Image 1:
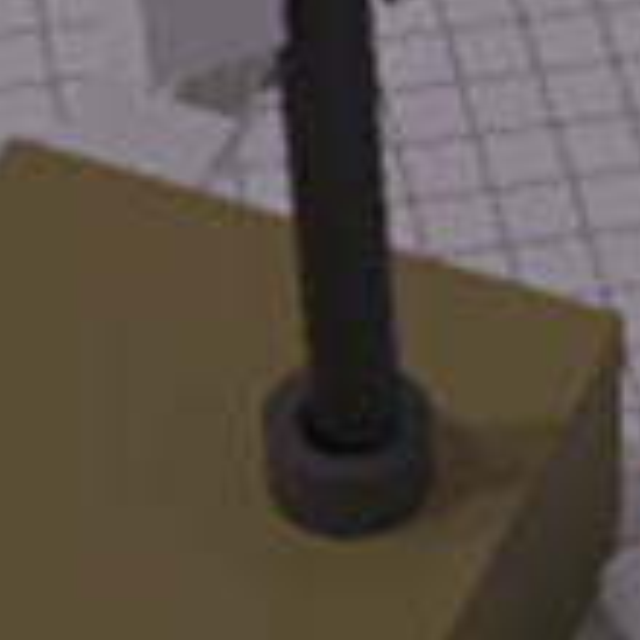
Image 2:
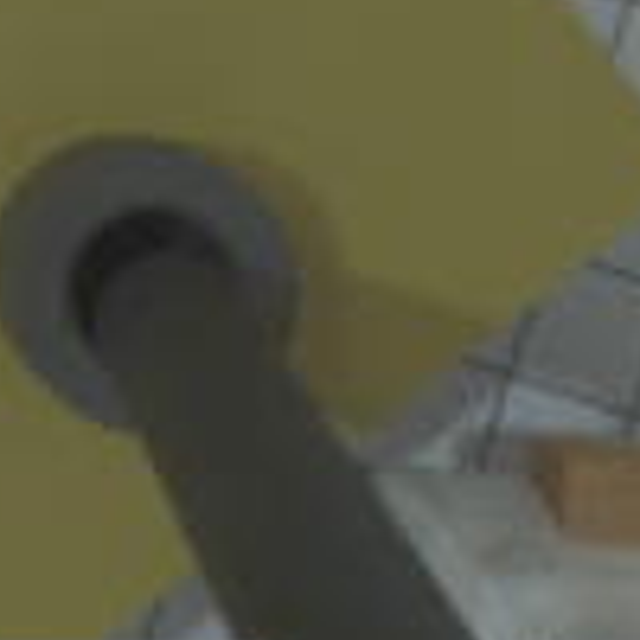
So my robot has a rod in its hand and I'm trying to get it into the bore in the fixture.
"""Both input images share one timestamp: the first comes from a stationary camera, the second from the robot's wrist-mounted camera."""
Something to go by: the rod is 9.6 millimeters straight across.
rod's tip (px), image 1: [356, 406]
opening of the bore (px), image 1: [347, 417]
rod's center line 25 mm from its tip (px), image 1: [344, 260]
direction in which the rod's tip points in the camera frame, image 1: [-0.02, 0.56, 0.83]
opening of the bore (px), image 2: [155, 293]
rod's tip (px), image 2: [173, 327]
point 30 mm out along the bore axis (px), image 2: [282, 384]
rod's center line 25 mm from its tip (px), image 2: [244, 454]
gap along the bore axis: 0.29 cm
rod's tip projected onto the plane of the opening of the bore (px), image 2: [162, 318]
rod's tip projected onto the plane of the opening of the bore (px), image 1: [357, 425]

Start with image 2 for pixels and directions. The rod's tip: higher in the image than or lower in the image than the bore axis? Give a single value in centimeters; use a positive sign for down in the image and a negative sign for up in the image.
0.16

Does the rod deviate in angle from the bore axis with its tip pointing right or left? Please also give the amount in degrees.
4° right

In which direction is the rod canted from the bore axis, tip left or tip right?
right

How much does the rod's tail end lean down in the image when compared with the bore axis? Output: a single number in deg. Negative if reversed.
6

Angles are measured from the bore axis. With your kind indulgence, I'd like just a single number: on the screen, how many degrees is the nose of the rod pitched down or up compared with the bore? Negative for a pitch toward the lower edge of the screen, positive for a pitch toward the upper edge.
+6°
